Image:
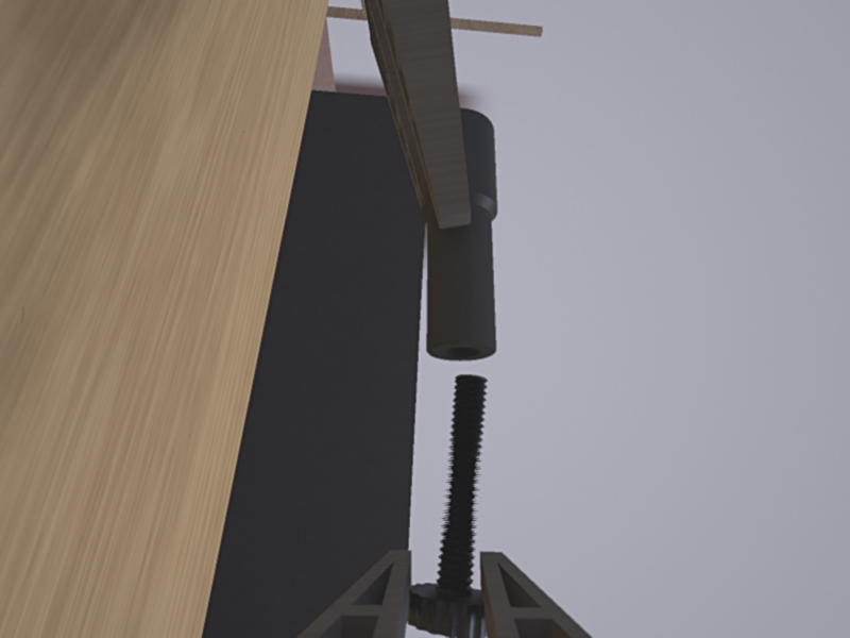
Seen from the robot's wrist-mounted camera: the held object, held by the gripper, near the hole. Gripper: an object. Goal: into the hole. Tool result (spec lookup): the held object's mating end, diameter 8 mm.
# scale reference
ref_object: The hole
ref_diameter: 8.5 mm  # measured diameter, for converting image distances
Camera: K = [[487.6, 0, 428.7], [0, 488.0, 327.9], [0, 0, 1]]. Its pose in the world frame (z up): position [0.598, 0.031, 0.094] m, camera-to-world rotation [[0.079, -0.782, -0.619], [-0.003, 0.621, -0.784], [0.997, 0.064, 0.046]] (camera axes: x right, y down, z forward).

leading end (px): [471, 377]
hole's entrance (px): [461, 352]
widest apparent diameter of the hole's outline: 39 px
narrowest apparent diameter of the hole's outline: 10 px
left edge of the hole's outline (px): [442, 353]
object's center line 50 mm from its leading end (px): [451, 616]
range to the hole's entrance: 10.7 cm
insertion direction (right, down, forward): [0.01, -0.95, 0.32]
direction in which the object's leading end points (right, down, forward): [0.11, -0.95, 0.31]
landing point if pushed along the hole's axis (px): [471, 364]
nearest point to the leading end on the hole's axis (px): [461, 367]
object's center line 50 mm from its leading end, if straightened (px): [476, 619]

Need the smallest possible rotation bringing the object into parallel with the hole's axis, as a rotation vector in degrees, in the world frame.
[5, 3, -1]

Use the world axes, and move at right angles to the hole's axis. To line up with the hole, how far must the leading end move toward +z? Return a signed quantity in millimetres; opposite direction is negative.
-3.6

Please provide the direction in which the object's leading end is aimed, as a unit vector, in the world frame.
[0.56, -0.83, 0.06]

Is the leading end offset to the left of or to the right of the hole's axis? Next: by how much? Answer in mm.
right, 2.2 mm

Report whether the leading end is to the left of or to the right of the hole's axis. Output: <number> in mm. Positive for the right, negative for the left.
+2.2

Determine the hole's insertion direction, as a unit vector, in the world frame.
[0.55, -0.84, -0.04]

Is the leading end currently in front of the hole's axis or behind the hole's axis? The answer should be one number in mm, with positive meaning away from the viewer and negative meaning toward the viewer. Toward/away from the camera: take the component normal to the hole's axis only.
+10.5

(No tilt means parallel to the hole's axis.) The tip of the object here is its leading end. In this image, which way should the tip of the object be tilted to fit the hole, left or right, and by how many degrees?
Left, 6 degrees
